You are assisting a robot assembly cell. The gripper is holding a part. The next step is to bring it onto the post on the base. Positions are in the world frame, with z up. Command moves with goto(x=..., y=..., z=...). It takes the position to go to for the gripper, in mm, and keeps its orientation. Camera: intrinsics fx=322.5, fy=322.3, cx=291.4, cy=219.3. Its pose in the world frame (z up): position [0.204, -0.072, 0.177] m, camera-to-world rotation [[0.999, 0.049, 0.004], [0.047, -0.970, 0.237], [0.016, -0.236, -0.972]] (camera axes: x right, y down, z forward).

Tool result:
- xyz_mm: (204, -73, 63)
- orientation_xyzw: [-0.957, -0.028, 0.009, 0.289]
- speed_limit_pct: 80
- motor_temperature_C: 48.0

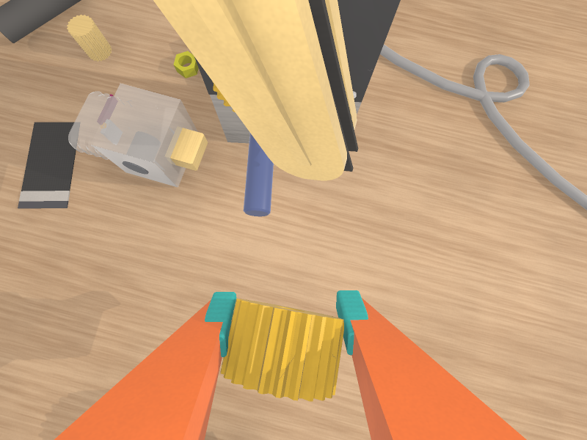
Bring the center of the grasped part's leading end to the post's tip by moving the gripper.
goto(x=193, y=-46, z=74)
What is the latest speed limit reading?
80%
